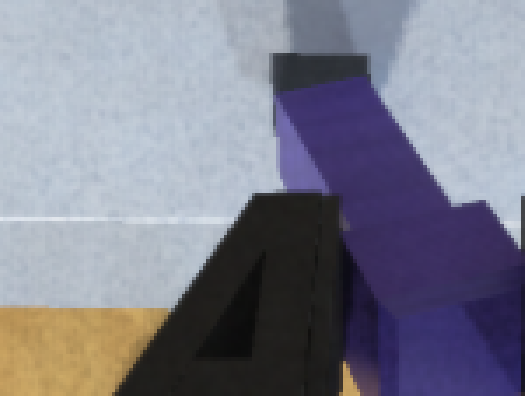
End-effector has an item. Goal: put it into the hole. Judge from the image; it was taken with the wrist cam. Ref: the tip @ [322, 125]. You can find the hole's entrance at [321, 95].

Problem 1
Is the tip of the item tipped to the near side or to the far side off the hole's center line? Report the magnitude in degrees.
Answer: far side, 5°

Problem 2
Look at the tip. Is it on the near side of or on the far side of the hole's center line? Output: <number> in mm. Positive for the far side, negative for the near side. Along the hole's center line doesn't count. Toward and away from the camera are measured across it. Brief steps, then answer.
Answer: Tip at [322, 125], hole at [321, 95]
Gap along the axis ≈ 2.6 mm
Pushed straight in, it lands at [324, 107]
Its miss has a component of 11.3 px to the far side
Scale that way ≈ 10.35 px/mm
Offset = 11.3 / 10.35 = 1.1 mm
=> 1.1

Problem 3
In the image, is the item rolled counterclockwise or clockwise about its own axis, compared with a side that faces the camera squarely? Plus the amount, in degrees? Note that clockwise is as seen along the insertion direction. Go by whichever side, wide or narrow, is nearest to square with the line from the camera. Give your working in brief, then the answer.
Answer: Across its tip, its midline runs from [277, 135] to [366, 116]
Square to the camera, that would run from [282, 151] to [362, 100]
So it's rolled about 24° clockwise
=> clockwise, 24°

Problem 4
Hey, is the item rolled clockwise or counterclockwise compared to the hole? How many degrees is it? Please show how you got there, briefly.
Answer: Across its tip, its midline runs from [277, 135] to [366, 116]
Matched to the hole, that would run from [277, 135] to [366, 116]
So it's rolled about 0°
=> 0°

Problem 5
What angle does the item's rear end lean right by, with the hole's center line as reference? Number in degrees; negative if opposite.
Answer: 21
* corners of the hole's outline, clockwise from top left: [270, 53], [369, 53], [371, 137], [274, 136]
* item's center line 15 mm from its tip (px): [385, 231]
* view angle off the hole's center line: 34°
